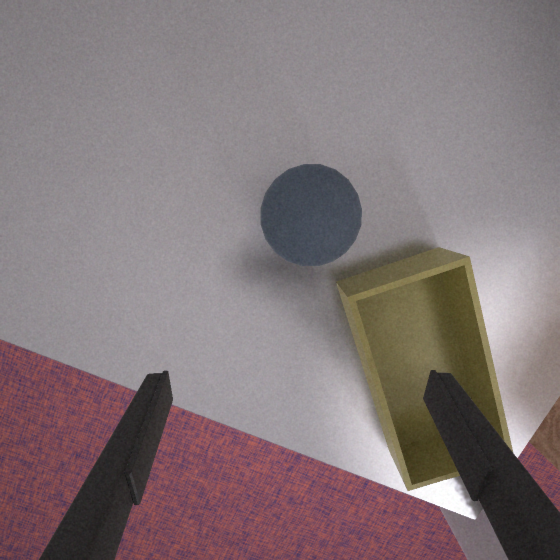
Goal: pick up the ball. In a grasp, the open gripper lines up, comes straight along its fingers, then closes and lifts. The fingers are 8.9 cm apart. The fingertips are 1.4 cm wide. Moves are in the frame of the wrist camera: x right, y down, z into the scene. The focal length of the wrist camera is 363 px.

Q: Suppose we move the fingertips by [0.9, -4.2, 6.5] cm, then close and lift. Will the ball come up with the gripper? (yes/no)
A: no
